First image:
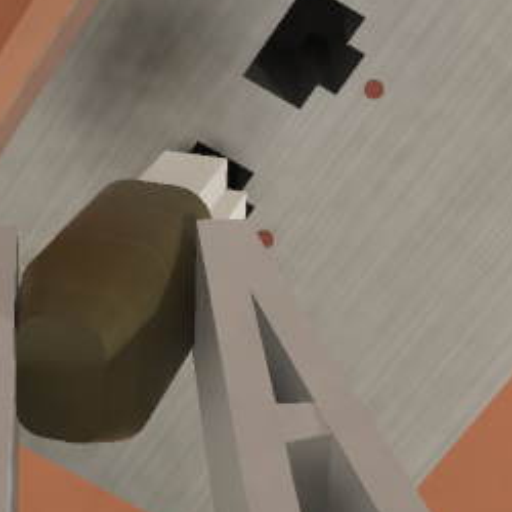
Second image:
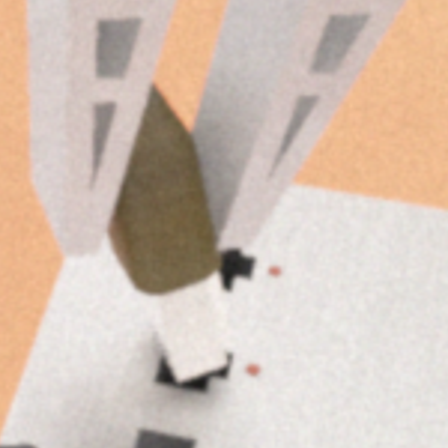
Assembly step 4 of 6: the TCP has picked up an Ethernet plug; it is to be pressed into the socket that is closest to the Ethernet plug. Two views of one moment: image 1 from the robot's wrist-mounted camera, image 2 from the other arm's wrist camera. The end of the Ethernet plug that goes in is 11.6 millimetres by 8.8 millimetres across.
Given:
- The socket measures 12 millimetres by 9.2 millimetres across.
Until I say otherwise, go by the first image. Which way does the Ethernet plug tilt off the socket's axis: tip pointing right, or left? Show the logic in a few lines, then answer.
Tip at (194, 206)
30 mm back along its center line: (100, 326)
If it were straight, that would be at (181, 380)
The difference has a component of 83.9 px left
At about 11.91 px/mm, that's 83.9 / 11.91 = 7.0 mm
Its tail end leans asin(7.0 / 30) = 13° that way, so its tip points right
Answer: right
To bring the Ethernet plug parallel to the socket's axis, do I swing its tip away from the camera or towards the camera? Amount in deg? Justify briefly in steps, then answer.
Tip at (194, 206)
30 mm back along its center line: (100, 326)
If it were straight, that would be at (181, 380)
The difference has a component of 39.3 px towards the camera
At about 10.09 px/mm, that's 39.3 / 10.09 = 3.9 mm
Its tail end leans asin(3.9 / 30) = 7° that way, so its tip points away from the camera
Answer: 7° towards
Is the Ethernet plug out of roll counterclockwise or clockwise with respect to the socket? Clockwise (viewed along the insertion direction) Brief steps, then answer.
Across its tip, its midline runs from (153, 200) to (235, 212)
Matched to the socket, that would run from (160, 181) to (228, 232)
So it's rolled about 30° counterclockwise
Answer: counterclockwise
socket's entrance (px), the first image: (196, 199)
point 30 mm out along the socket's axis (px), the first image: (183, 369)
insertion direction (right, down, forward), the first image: [0.06, -0.35, 0.94]
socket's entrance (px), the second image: (188, 357)
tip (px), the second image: (188, 348)
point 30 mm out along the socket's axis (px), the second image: (208, 176)
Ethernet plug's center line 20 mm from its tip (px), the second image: (158, 225)
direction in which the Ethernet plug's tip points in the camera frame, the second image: [0.27, 0.83, 0.49]
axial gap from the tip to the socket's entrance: 1.6 mm
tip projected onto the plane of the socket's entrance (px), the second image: (186, 357)
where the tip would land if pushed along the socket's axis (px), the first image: (194, 199)
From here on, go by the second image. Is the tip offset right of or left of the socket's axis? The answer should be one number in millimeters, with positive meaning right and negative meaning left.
-0.1
